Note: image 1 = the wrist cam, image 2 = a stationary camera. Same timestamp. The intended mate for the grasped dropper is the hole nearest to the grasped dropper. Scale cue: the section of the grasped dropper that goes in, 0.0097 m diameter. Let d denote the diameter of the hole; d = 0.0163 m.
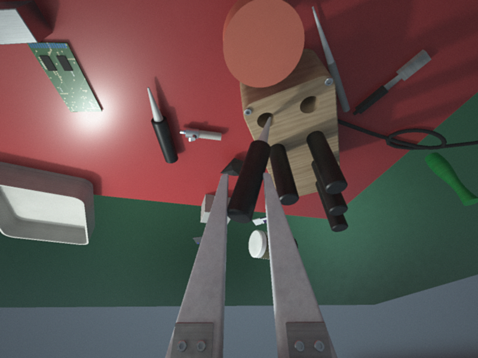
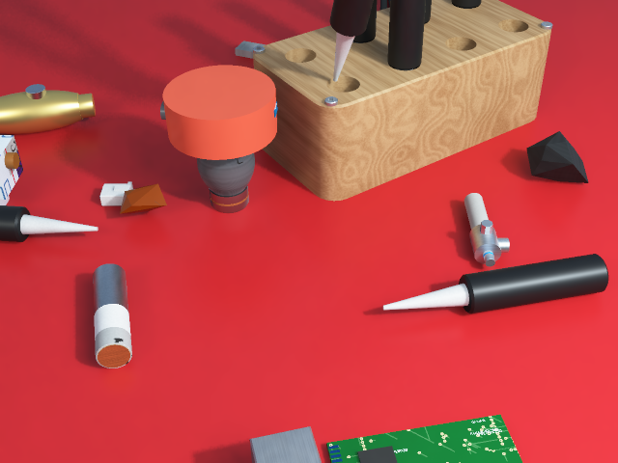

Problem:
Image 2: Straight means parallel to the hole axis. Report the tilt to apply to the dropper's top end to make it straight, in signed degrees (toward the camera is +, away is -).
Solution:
-18°
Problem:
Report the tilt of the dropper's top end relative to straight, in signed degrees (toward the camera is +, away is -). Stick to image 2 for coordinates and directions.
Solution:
+18°
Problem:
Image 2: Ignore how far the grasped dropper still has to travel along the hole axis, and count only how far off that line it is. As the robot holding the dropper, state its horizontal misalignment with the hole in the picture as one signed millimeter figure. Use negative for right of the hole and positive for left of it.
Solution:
+4.0 mm
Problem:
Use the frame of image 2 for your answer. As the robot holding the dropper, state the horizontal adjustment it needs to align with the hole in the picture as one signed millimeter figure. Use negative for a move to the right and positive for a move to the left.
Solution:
-4.0 mm
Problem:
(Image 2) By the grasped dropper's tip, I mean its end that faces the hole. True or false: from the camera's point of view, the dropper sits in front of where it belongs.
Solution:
False
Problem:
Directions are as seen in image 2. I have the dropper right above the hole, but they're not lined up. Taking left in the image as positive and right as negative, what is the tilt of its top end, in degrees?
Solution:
-9°
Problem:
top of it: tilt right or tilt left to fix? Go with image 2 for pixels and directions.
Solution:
left
